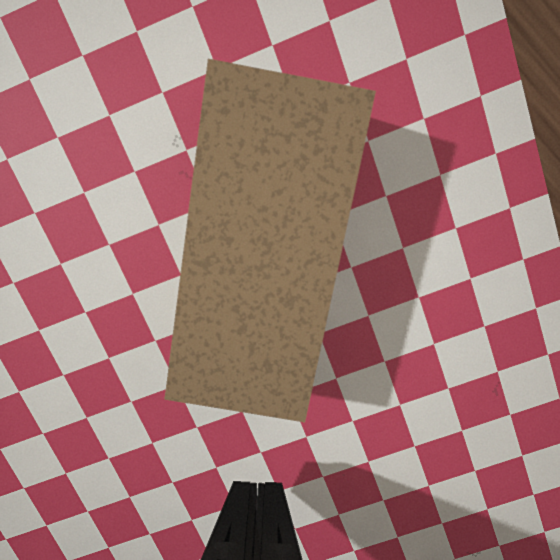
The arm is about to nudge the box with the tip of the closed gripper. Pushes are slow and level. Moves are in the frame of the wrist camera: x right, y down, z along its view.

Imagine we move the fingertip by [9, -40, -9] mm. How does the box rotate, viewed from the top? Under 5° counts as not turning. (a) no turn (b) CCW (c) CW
b
